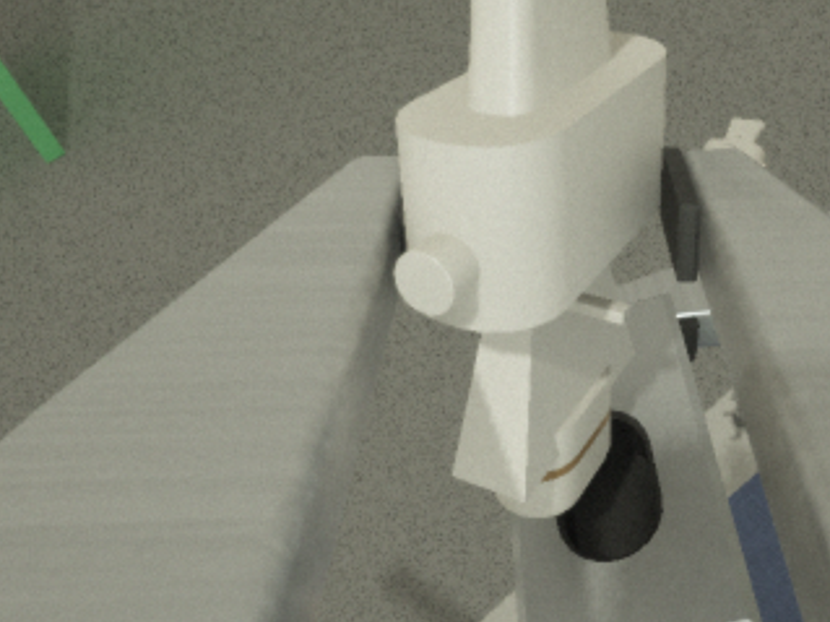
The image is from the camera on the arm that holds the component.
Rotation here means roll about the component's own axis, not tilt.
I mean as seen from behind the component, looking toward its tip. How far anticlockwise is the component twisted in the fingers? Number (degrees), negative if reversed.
-28
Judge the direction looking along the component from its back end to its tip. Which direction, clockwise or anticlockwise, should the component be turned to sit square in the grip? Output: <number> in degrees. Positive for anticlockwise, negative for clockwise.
28
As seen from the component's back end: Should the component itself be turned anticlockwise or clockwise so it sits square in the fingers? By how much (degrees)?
Anticlockwise, 28°
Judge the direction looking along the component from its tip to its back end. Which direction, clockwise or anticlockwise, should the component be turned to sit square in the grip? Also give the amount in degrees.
Clockwise, 28°
